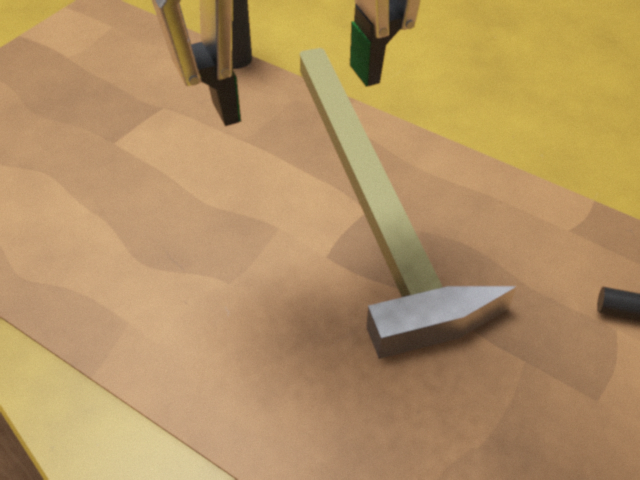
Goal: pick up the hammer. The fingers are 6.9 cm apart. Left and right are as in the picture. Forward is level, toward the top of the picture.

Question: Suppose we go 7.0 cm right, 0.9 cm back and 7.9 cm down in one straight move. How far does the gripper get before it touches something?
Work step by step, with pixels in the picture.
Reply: Path of the gripper's tip: (297, 92) to (417, 209)
Height above the table: 12.8 cm to 4.9 cm
Nothing is in the way.
Answer: All the way
